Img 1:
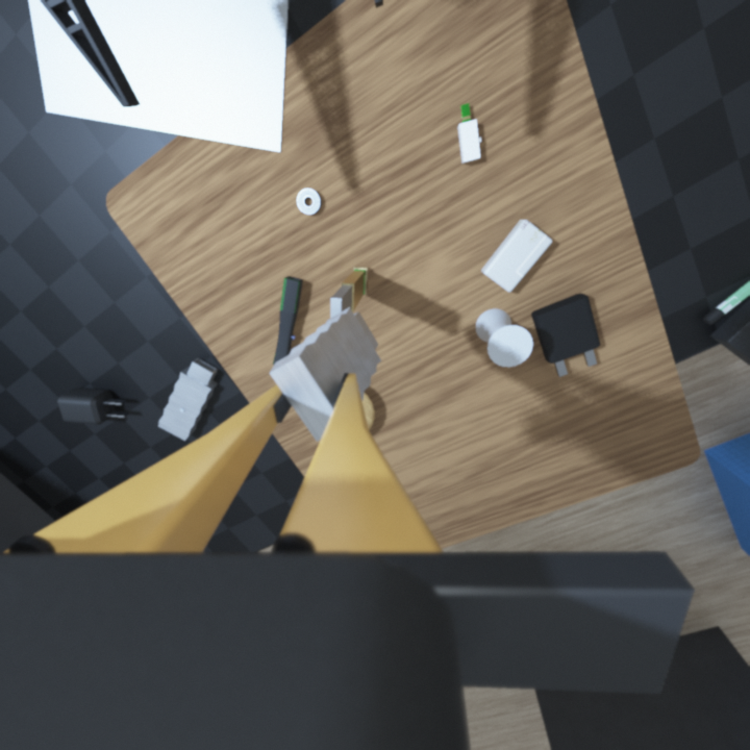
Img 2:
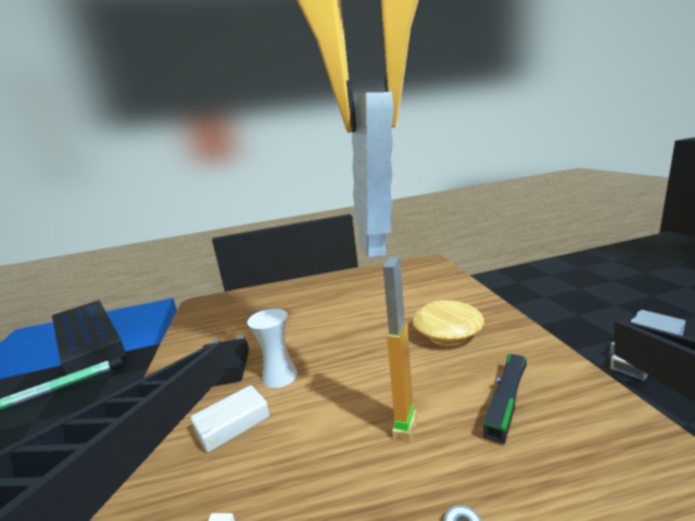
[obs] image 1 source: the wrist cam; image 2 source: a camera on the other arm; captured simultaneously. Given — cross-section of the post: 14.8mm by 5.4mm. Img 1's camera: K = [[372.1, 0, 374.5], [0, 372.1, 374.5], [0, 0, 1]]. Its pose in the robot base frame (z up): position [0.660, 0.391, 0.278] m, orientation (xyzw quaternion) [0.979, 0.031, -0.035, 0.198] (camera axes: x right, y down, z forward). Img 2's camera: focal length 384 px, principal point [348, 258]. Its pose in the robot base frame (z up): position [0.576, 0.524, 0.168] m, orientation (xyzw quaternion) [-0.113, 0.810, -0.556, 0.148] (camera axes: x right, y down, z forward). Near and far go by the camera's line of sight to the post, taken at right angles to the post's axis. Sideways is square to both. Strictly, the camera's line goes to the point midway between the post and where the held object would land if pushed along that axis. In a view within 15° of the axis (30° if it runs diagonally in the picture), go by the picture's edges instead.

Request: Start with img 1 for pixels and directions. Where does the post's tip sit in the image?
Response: [335, 312]
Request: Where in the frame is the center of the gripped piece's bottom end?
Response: [360, 332]
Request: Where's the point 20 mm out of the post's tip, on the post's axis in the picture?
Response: [328, 323]
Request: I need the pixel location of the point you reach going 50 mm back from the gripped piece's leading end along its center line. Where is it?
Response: [333, 368]
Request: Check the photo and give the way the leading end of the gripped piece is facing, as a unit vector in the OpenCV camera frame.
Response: [0.17, -0.37, 0.91]
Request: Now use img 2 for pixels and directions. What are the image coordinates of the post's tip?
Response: [391, 261]
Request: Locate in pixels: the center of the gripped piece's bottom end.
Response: [371, 250]
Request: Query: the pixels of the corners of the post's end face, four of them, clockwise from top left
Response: [390, 256], [400, 256], [393, 267], [382, 266]
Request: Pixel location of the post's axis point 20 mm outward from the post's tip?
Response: [388, 223]
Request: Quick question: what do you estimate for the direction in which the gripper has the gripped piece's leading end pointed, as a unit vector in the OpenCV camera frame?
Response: [0.03, 0.93, 0.38]
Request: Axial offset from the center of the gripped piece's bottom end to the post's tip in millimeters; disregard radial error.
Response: 3 mm
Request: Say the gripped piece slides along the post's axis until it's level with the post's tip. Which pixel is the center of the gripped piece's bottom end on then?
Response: [372, 255]
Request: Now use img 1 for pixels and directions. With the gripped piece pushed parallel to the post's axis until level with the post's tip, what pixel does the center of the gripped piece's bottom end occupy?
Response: [361, 331]
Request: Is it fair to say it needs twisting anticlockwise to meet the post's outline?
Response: No
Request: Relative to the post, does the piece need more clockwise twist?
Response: Yes.
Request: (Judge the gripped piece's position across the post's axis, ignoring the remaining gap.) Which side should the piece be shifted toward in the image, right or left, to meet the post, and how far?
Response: Left, 16 mm
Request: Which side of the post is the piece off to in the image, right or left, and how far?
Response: Right, 16 mm
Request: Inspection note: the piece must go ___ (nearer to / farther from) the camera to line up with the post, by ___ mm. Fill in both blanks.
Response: Nearer to, 1 mm
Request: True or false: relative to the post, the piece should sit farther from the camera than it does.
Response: False
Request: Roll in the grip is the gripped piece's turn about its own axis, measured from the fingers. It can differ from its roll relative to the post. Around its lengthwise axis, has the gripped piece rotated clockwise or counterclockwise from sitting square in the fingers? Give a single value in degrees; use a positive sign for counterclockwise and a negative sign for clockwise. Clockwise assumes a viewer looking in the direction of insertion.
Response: 26
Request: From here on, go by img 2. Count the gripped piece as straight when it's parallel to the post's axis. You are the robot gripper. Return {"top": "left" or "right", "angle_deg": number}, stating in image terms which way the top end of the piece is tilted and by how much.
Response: {"top": "right", "angle_deg": 5}
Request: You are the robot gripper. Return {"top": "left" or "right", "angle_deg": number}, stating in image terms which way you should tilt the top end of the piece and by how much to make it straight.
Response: {"top": "left", "angle_deg": 5}
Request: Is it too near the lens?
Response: No
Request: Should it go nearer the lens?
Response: Yes
